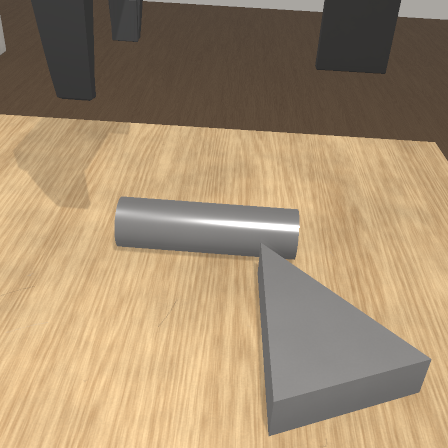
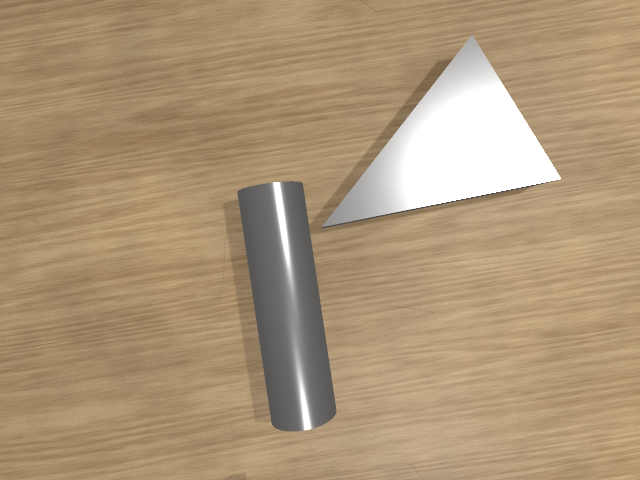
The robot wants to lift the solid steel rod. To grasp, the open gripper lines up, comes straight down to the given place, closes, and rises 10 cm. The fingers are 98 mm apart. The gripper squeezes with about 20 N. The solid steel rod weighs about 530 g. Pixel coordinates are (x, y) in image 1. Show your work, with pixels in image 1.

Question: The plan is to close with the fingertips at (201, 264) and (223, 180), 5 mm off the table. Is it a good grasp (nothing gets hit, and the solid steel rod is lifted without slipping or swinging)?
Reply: Way in: clear.
The fingers overlap it by 24 mm from their tips.
Width at the pads: 28 mm
Once gripped, the pads press on it head-on.
Weight: about 530 g
Center of mass: (207, 227), 0 mm horizontally from the middle of where it's gripped
The pads can hold that.
Answer: Yes
